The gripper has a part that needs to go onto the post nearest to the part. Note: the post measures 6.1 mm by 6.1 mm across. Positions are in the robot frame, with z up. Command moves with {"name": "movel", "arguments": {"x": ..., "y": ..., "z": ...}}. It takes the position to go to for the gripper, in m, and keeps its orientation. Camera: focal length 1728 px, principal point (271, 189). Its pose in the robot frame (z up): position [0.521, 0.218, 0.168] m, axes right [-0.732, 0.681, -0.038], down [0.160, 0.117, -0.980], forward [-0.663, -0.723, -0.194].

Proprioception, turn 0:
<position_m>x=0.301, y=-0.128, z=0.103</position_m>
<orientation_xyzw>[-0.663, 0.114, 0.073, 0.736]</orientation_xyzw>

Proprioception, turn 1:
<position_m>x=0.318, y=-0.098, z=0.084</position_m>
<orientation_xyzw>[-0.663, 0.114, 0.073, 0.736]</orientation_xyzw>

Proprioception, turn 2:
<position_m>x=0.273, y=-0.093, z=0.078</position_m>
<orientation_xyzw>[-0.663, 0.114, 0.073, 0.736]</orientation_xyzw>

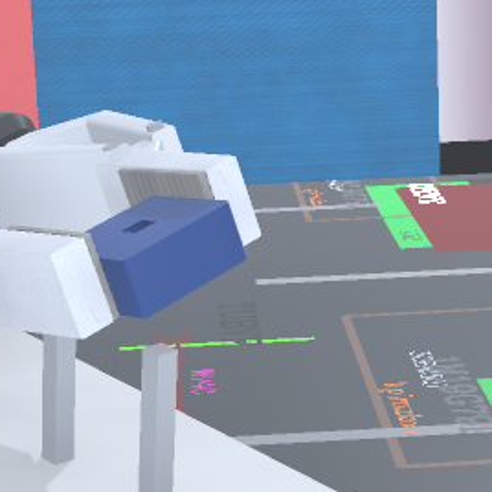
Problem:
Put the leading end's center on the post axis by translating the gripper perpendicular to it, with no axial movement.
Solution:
{"name": "movel", "arguments": {"x": 0.273, "y": -0.092, "z": 0.078}}
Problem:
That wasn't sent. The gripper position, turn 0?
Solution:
x=0.301, y=-0.128, z=0.103
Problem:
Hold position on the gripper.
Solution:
{"name": "movel", "arguments": {"x": 0.273, "y": -0.093, "z": 0.078}}
